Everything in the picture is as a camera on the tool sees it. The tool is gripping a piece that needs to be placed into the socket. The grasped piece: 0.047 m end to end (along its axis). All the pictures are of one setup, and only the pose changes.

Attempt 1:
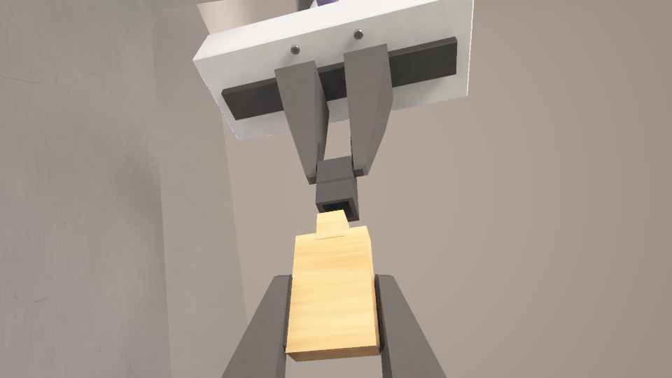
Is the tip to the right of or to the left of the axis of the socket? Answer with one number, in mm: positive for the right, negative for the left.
-2

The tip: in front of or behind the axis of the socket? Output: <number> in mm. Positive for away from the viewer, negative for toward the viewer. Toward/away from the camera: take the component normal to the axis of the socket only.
1

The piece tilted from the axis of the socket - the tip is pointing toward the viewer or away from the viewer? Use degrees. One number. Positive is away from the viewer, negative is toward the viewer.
-1

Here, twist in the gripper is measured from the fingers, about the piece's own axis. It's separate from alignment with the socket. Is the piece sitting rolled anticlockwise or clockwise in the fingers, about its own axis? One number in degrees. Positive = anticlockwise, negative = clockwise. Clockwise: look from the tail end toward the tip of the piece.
14

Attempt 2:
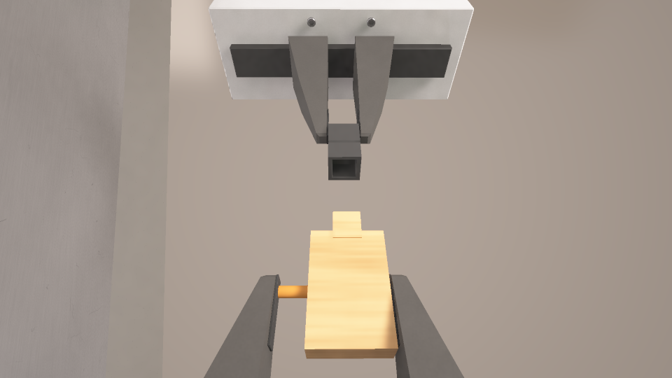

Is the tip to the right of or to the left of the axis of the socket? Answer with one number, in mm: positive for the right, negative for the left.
0

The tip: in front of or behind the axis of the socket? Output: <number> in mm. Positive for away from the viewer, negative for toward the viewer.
0

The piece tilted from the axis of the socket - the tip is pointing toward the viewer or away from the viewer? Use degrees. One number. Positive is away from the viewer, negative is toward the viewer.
0

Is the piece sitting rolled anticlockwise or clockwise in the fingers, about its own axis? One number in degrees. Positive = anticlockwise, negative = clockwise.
0

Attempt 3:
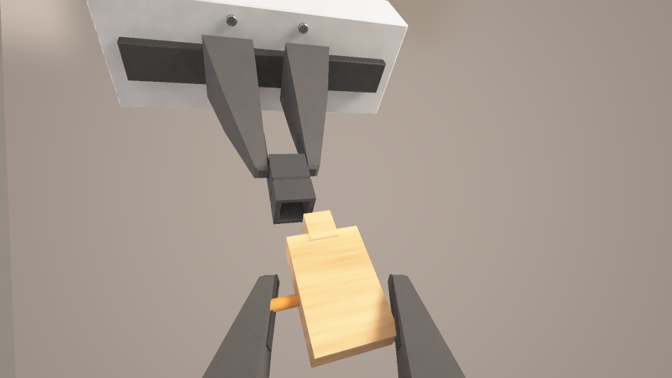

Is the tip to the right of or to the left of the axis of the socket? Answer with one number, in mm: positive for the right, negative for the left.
7

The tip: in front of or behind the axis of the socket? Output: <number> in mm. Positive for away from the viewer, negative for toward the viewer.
5

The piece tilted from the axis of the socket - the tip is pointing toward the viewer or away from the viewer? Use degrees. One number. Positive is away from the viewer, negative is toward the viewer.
1

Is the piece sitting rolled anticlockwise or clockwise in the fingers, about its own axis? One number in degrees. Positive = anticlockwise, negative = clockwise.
-9

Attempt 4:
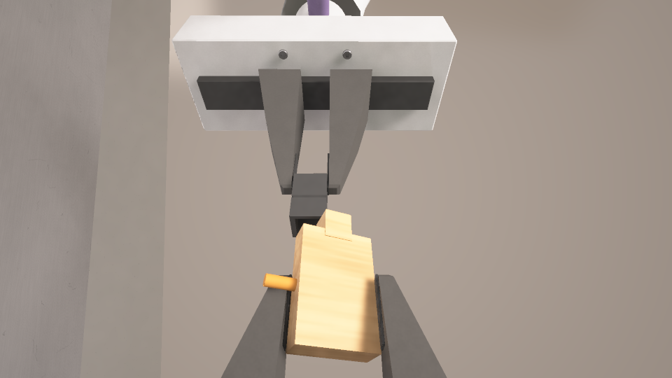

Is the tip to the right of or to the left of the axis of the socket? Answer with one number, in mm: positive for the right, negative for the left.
9

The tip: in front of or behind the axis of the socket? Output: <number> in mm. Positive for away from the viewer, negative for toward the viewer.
-7

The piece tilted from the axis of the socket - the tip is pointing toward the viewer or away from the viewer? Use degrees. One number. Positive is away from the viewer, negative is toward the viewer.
0

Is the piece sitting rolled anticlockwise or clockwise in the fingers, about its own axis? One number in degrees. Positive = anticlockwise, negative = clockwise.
-22

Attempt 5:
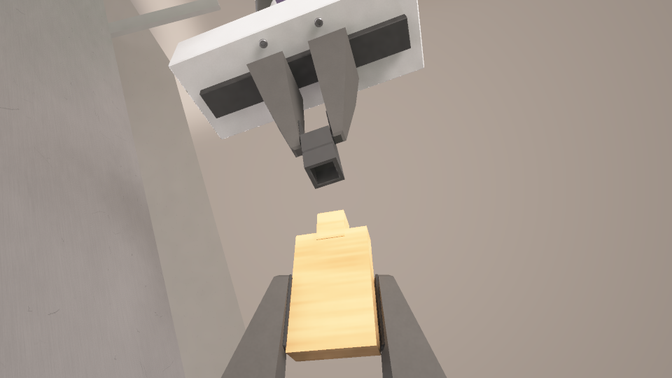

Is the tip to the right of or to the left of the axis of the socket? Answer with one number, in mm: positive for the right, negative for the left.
0

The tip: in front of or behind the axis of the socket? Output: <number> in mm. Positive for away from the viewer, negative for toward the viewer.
0

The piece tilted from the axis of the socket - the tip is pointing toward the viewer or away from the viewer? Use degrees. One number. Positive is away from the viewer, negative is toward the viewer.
-1

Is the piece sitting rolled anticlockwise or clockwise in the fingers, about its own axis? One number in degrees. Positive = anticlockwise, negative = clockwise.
14

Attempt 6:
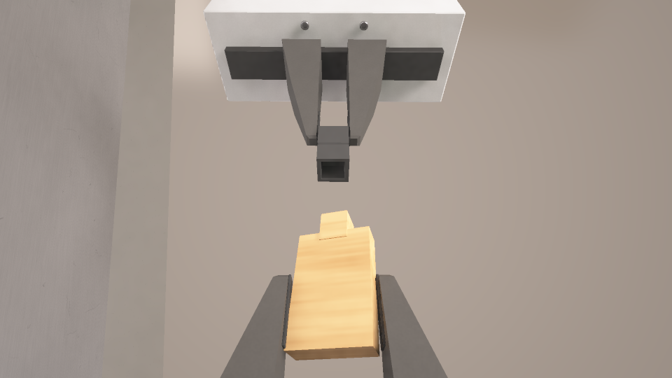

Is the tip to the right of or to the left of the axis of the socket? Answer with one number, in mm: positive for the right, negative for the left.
2

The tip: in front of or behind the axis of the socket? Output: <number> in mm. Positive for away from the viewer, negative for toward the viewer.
-2

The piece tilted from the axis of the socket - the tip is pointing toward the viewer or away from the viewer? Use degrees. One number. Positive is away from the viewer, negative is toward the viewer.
0

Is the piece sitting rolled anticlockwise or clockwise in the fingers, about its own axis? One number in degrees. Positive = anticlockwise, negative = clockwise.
17

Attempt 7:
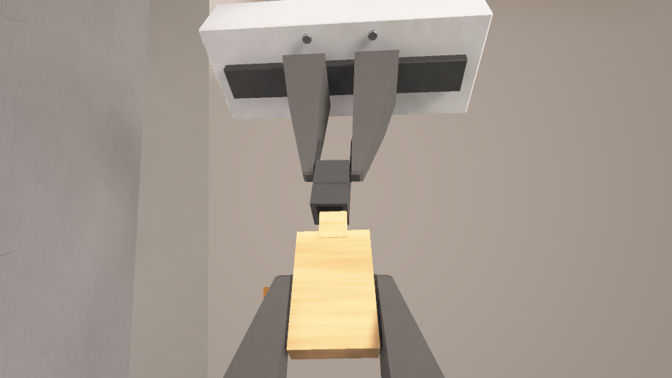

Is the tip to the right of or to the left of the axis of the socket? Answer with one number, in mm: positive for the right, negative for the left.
2

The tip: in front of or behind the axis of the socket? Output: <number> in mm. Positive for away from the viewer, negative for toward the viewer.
-2

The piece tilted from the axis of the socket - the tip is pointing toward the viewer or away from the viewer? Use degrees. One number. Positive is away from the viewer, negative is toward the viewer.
3

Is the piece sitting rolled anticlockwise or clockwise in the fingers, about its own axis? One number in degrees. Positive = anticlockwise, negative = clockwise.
3

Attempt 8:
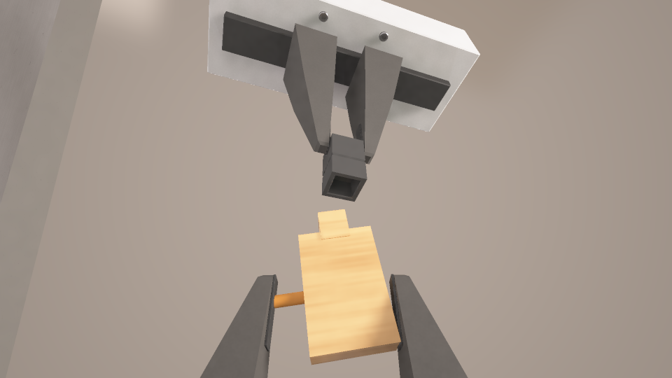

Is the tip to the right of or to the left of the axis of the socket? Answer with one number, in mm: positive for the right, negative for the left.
-5

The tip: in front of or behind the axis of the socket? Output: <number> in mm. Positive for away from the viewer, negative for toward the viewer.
3

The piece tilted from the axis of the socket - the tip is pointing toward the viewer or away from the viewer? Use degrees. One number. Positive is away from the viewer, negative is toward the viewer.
-2

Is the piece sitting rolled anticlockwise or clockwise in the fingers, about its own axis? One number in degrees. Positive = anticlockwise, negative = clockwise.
0
